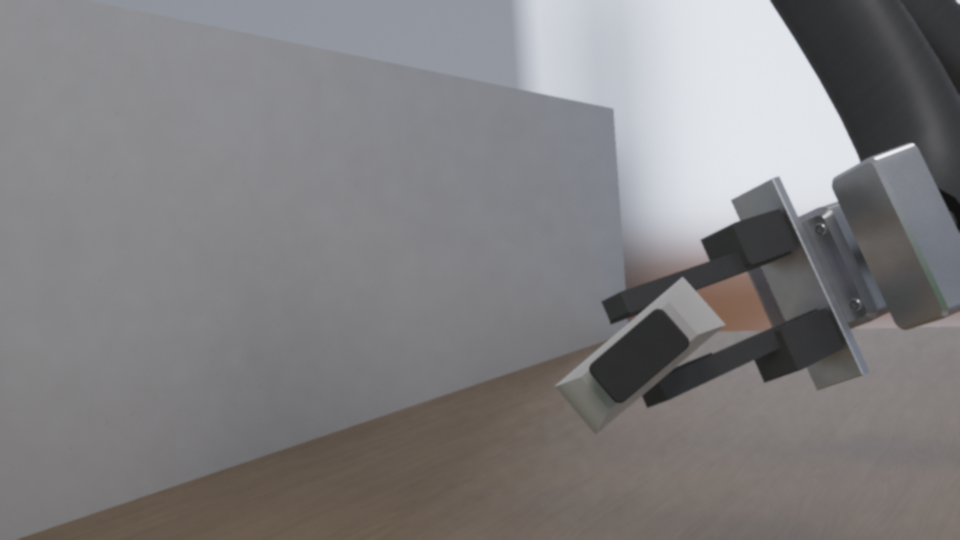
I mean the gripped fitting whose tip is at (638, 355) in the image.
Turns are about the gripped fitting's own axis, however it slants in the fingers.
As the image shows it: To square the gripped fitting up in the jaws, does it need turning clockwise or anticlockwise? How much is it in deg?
18 degrees clockwise
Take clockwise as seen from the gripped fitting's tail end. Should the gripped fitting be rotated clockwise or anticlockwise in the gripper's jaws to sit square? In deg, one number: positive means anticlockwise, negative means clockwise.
18
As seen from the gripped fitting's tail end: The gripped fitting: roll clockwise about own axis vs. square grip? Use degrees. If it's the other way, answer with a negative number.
18
